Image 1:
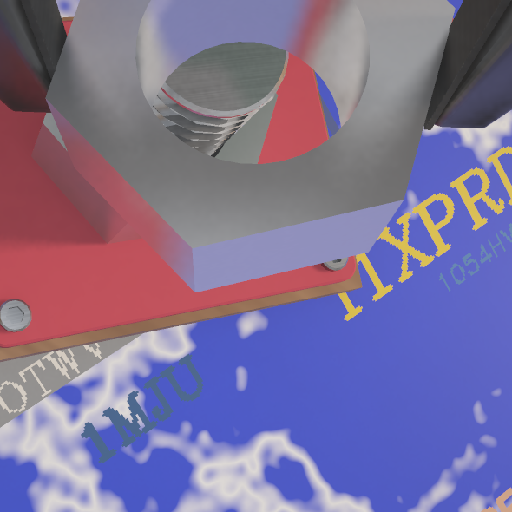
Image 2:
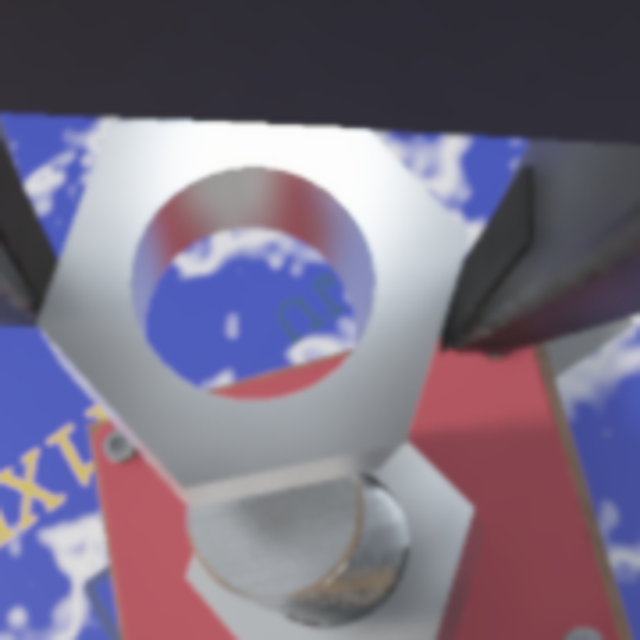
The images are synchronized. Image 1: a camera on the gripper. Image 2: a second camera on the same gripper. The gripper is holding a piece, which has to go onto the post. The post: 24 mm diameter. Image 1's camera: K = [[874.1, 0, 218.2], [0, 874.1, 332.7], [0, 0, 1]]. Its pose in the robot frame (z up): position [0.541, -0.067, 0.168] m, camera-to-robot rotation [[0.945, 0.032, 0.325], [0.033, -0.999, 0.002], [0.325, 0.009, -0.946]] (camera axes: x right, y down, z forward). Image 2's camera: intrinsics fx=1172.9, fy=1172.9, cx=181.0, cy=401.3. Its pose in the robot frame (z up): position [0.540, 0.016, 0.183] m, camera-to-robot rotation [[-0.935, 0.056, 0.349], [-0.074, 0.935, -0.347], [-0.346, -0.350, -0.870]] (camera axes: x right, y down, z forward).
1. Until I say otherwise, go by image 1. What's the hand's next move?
Tilt the piece's tail end 17° right and 5° toward the bottom of the picture, pivoting on its leading end. Shift the piece 0.9 mm right and 18.6 mm toward the top of the picture. Then push it straight on.
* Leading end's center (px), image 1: (245, 130)
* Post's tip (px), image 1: (217, 38)
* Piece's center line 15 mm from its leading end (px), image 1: (250, 76)
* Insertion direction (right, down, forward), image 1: [-0.30, 0.09, 0.95]
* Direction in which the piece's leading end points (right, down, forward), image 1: [-0.01, 0.18, 0.98]
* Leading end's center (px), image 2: (249, 329)
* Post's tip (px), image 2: (271, 507)
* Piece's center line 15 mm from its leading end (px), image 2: (251, 294)
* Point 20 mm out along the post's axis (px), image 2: (223, 475)
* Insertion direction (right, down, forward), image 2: [0.33, 0.26, 0.91]
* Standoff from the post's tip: 14.6 mm
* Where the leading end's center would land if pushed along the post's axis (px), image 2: (281, 364)
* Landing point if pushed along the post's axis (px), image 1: (211, 162)
